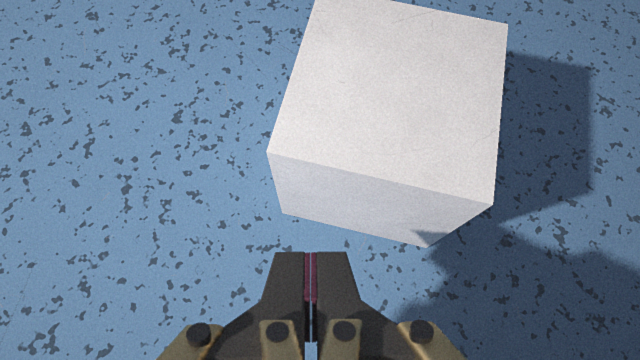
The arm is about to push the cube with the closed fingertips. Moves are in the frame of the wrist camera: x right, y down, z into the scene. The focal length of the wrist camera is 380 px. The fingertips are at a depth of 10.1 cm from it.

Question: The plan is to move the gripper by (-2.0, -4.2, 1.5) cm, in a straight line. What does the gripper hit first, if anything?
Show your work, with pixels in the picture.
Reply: Path of the gripper's tip: (310, 273) to (247, 124)
Height above the table: 5.7 cm to 5.7 cm
After 2.8 cm, a finger hits the cube at (301, 160).
Answer: The cube
